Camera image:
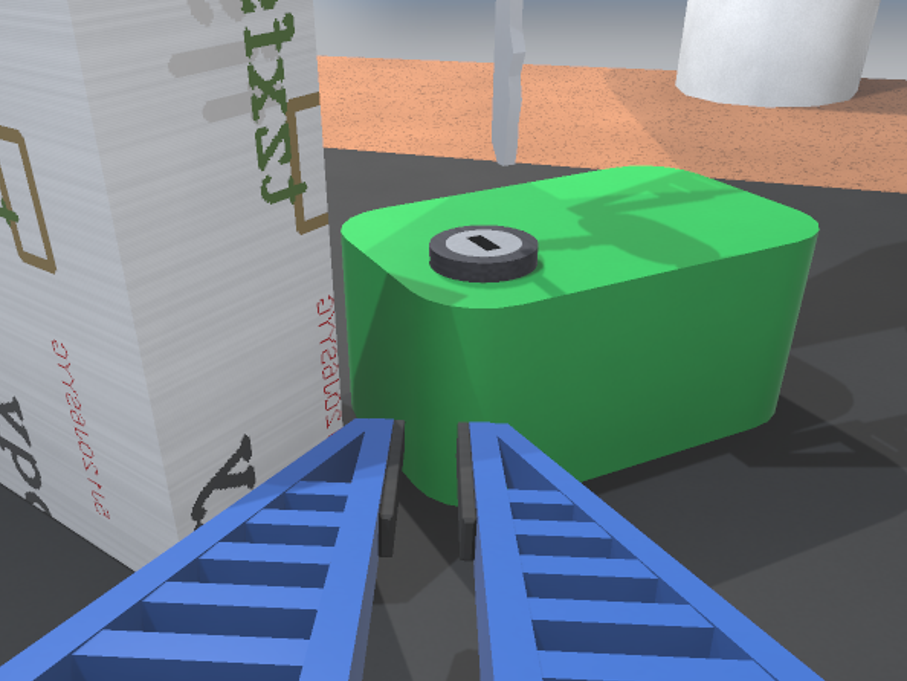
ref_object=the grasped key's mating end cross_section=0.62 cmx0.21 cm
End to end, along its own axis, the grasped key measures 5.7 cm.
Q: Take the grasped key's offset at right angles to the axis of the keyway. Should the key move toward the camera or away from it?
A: toward
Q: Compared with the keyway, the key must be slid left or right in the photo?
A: Left
